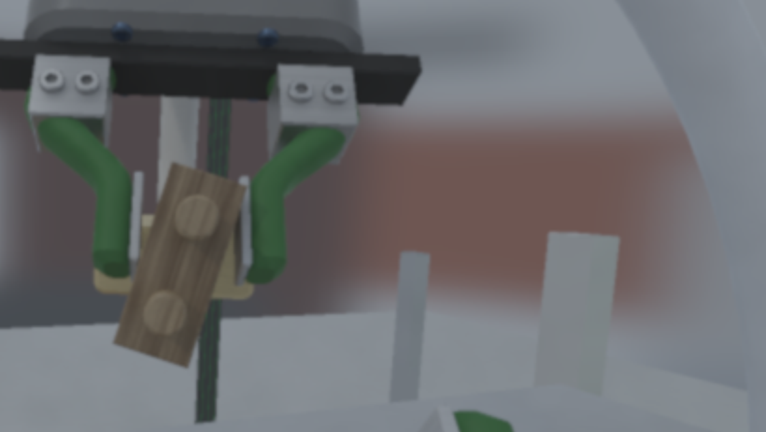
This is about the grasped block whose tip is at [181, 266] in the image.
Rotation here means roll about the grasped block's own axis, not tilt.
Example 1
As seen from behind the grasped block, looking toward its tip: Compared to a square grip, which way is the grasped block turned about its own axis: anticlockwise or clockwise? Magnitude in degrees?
16° anticlockwise

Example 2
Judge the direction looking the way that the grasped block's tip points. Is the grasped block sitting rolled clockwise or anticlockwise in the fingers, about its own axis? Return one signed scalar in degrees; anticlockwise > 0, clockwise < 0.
16

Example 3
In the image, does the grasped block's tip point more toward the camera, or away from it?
toward

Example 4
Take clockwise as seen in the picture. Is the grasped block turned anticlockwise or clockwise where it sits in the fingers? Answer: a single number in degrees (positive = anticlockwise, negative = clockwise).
-16
